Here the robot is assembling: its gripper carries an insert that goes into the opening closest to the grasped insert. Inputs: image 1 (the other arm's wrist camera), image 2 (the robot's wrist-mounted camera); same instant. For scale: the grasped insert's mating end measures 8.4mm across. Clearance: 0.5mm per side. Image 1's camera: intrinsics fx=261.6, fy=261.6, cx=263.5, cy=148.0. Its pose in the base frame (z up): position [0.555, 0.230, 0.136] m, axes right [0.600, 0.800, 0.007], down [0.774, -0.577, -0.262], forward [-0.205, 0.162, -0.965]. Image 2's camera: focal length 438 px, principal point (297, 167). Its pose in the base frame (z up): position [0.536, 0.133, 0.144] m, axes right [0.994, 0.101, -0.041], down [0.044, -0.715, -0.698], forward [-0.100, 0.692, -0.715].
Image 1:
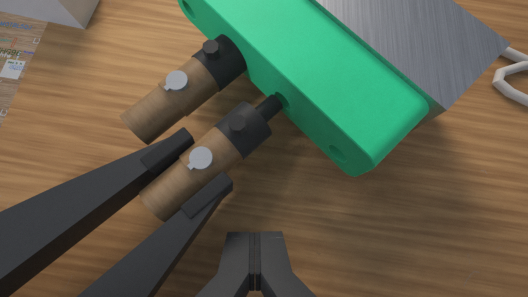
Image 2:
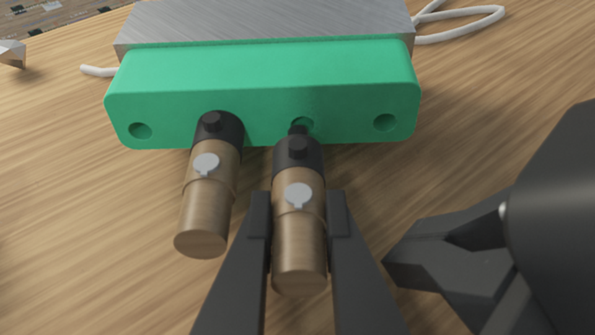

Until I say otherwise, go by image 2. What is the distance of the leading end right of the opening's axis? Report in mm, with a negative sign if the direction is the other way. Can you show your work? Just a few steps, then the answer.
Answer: Leading end at (297, 132), opening at (302, 126)
Gap along the axis ≈ 1.3 mm
Pushed straight in, it lands at (297, 129)
Its miss has a component of 4.8 px left
Scale that way ≈ 2.46 px/mm
Offset = 4.8 / 2.46 = 2.0 mm
Final answer: -2.0

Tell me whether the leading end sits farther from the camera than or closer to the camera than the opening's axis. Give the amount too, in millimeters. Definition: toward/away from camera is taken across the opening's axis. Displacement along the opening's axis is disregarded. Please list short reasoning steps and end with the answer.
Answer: Image 2: leading end at (297, 132), opening at (302, 126)
Image 1: leading end at (276, 101), opening at (282, 100)
Let g be the gap along the axis, d the offset away from image 2's camera, and s the offset to the right in image 2
s ≈ -1.9 mm
In image 2 it looks 2.4 mm out along the axis: 0.65 g + 0.76 d + 0.01 s = 2.4
In image 1 it looks 2.1 mm out along the axis: 0.94 g + 0.34 d - 0.09 s = 2.1
Solving: g = 1.3 mm, d = 2.1 mm
Final answer: Farther, 2.1 mm
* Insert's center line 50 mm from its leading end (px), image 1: (190, 175)
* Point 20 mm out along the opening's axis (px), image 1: (249, 129)
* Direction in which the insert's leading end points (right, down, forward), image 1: [0.73, -0.66, 0.18]
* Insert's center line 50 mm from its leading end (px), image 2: (298, 232)
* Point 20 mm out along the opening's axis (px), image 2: (303, 160)
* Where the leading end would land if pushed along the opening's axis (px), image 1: (278, 99)
